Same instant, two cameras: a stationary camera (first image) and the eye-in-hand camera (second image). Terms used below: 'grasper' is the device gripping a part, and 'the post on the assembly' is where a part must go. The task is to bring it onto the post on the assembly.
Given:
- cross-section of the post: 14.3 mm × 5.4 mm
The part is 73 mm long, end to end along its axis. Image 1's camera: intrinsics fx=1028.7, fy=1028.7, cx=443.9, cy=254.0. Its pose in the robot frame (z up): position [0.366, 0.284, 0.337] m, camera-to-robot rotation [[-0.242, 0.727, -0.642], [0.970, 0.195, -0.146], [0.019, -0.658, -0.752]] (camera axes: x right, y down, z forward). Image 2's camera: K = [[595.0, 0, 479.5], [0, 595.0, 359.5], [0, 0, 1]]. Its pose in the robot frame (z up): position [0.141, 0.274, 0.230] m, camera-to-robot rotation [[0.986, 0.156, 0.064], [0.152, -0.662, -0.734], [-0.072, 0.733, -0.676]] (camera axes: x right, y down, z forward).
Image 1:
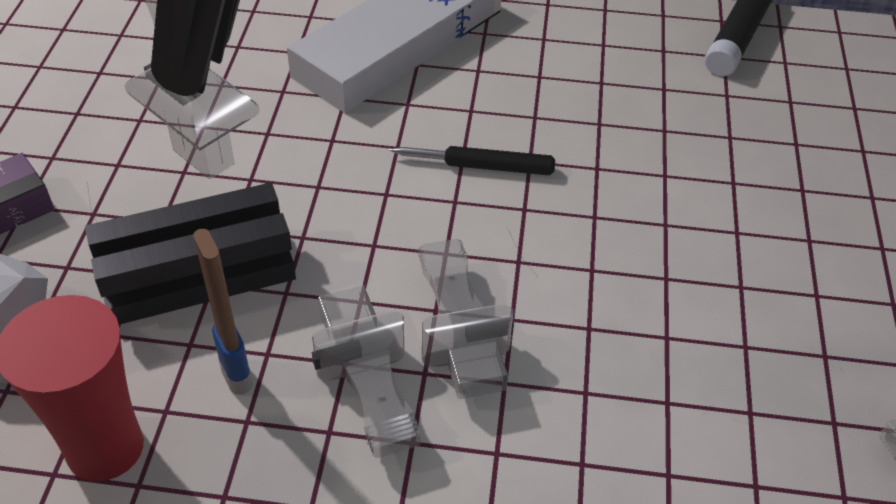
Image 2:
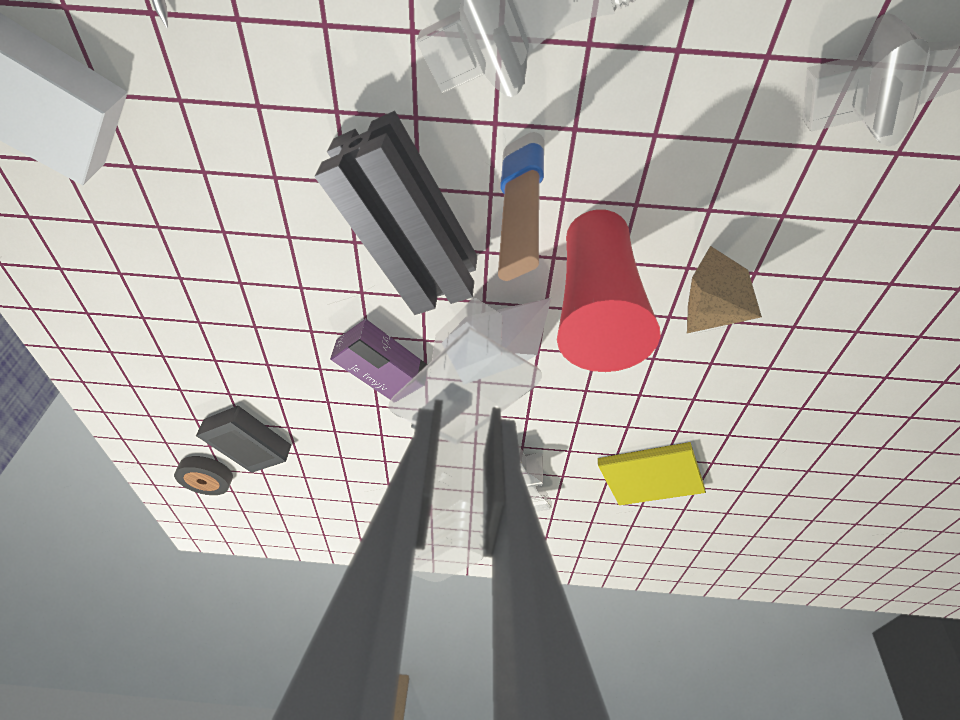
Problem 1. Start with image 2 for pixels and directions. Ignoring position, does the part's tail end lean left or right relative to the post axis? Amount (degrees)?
1.3 degrees right
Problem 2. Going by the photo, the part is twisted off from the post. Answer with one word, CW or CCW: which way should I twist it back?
CW
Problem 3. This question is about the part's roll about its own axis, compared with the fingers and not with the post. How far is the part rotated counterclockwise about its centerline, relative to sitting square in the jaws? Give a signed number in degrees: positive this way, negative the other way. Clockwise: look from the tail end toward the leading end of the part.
-29.7
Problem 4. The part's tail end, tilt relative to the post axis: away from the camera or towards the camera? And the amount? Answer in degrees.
1.0 degrees towards
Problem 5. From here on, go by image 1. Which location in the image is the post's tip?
x=206, y=243
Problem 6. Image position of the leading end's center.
x=203, y=156
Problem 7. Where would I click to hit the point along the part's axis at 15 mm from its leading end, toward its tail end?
x=196, y=122
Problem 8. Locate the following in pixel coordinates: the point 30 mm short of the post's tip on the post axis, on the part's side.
x=191, y=179
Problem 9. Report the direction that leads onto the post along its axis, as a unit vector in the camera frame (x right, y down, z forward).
[-0.02, 0.66, 0.75]
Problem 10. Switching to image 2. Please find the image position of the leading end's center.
x=468, y=324
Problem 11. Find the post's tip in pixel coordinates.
x=518, y=268
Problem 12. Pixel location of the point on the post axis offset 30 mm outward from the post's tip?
x=515, y=335
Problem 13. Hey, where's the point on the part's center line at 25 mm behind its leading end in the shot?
x=462, y=390
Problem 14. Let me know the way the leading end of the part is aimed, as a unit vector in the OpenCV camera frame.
[0.05, -0.72, 0.69]
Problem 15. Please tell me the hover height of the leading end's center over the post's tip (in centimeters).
2.69
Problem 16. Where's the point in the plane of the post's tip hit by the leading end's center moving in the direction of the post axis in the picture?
x=475, y=266
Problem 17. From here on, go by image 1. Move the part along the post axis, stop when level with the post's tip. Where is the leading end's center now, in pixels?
x=216, y=214
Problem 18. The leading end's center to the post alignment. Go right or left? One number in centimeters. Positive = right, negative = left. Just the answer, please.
-0.54
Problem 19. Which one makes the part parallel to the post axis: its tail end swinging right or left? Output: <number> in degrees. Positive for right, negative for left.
-0.4
